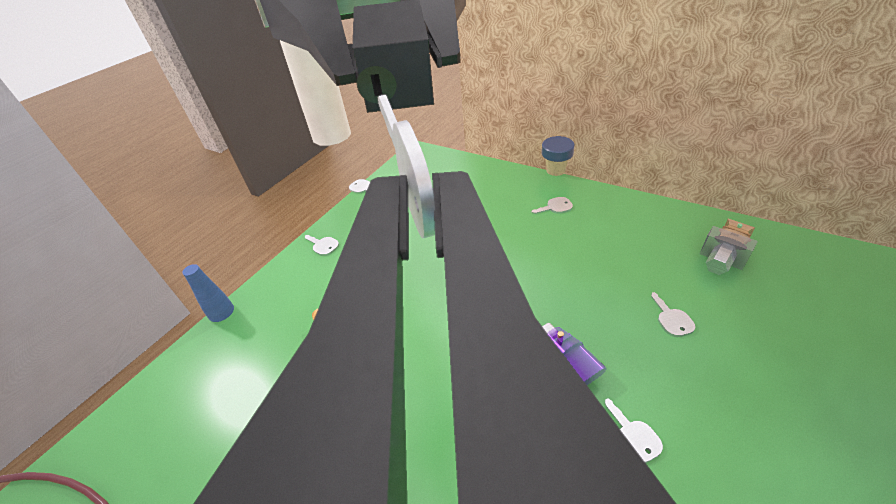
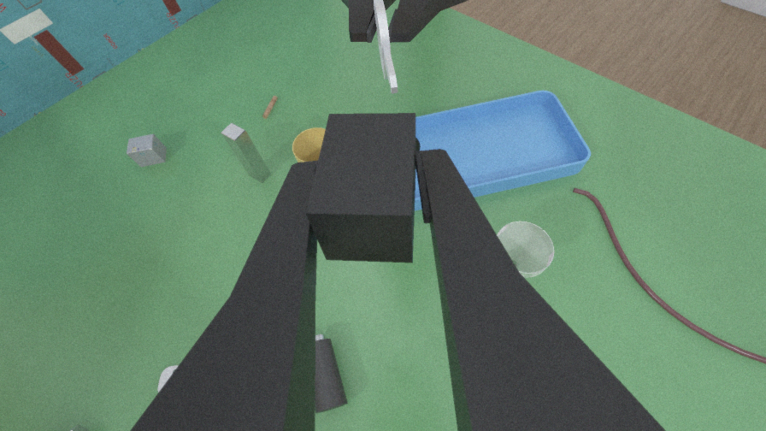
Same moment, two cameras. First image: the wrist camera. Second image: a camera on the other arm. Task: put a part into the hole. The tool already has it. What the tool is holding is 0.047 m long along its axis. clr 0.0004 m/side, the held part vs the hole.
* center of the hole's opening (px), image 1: [376, 85]
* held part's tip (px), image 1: [381, 99]
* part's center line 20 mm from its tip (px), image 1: [399, 143]
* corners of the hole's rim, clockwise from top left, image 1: [370, 74], [378, 73], [382, 95], [374, 96]
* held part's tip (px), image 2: [394, 90]
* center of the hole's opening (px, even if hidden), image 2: [398, 146]
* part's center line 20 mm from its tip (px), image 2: [387, 58]
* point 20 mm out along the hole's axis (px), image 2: [401, 101]
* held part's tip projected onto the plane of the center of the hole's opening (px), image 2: [390, 133]
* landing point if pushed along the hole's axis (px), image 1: [379, 68]
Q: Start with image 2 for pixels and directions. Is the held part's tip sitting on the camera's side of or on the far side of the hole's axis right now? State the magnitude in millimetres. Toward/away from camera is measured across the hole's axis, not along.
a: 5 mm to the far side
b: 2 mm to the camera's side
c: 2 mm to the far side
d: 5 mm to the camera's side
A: d
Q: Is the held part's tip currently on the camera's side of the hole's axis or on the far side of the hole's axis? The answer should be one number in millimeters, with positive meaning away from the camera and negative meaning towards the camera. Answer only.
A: -5
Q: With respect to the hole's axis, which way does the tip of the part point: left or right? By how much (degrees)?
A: 10° right
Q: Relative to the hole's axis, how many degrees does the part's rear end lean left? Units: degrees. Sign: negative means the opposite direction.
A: 10
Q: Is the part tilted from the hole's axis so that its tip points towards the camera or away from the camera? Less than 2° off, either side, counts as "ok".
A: towards
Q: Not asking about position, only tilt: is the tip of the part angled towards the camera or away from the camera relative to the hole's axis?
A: towards
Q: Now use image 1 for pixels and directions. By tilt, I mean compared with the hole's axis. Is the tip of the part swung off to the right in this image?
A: No.
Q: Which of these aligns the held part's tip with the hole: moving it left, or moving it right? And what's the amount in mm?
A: 1 mm left
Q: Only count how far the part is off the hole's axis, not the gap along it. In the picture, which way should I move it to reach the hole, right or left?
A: left
